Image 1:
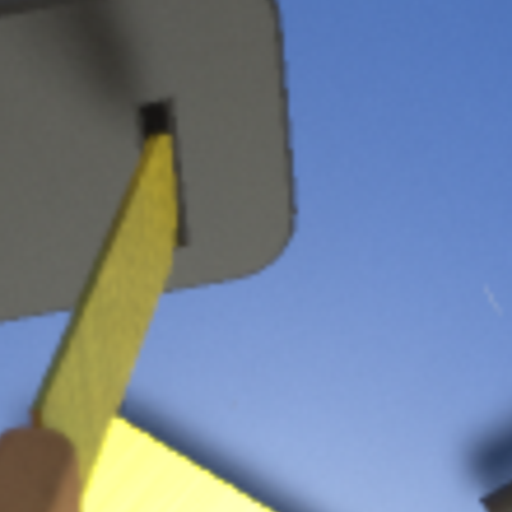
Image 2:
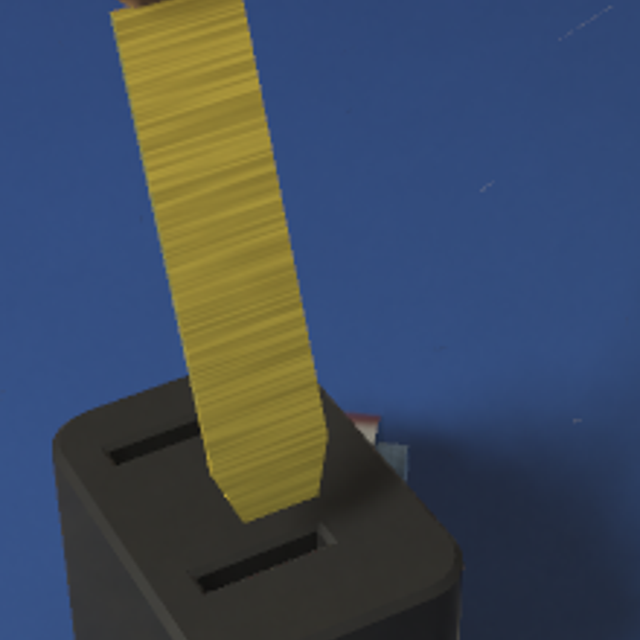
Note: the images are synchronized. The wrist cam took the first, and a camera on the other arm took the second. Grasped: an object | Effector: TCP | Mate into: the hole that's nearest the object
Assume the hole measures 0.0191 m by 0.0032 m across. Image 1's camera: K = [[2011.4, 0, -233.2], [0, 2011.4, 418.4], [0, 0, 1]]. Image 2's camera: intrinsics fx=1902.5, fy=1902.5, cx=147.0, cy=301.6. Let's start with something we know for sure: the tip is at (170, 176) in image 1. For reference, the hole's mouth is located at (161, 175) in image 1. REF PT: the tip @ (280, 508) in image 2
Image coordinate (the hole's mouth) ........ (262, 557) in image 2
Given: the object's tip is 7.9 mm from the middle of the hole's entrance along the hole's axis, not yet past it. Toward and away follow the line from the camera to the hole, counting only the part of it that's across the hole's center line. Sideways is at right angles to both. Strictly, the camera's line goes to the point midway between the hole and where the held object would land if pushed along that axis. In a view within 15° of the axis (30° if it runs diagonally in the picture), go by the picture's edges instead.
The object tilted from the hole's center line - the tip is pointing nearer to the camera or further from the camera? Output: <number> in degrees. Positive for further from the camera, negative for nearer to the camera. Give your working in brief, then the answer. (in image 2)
If it were straight, the object would be seen about 46° from end-on
It's seen about 64° from end-on
Its tail end leans 64 - 46 = 18° further from the camera, so its tip points nearer to the camera
Answer: -18

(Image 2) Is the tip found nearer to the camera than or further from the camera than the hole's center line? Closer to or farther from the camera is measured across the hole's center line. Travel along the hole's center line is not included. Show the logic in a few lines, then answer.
Image 2: tip at (280, 508), hole at (262, 557)
Image 1: tip at (170, 176), hole at (161, 175)
Let g be the gap along the axis, d the offset away from image 2's camera, and s the offset to the right in image 2
s ≈ 2.6 mm
In image 2 it looks 6.5 mm out along the axis: 0.7 g + 0.71 d - 0.01 s = 6.5
In image 1 it looks 0.7 mm out along the axis: 0.41 g - 0.65 d - 0.64 s = 0.7
Solving: g = 7.9 mm, d = 1.4 mm
Answer: further

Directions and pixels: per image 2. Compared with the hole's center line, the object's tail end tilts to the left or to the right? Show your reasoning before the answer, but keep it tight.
Tip at (280, 508)
50 mm back along its center line: (208, 159)
If it were straight, that would be at (274, 206)
The difference has a component of 65.3 px to the left
At about 8.12 px/mm, that's 65.3 / 8.12 = 8.0 mm
Its tail end leans asin(8.0 / 50) = 9° that way, so its tip points to the right
Answer: left

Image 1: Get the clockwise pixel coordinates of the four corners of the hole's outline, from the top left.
(140, 107), (166, 102), (181, 241), (157, 245)

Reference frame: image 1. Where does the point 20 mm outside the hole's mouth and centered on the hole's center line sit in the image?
(192, 237)

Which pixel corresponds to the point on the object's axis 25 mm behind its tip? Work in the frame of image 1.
(134, 267)

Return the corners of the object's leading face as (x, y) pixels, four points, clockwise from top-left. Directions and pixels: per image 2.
(242, 521), (316, 493), (317, 495), (244, 523)

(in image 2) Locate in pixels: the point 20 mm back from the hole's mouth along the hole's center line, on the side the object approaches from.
(259, 449)

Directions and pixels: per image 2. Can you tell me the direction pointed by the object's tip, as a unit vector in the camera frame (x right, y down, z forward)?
[0.21, 0.92, 0.33]

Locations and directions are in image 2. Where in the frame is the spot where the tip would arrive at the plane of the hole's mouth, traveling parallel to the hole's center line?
(281, 549)

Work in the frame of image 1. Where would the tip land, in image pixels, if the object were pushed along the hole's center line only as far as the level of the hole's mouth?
(159, 153)
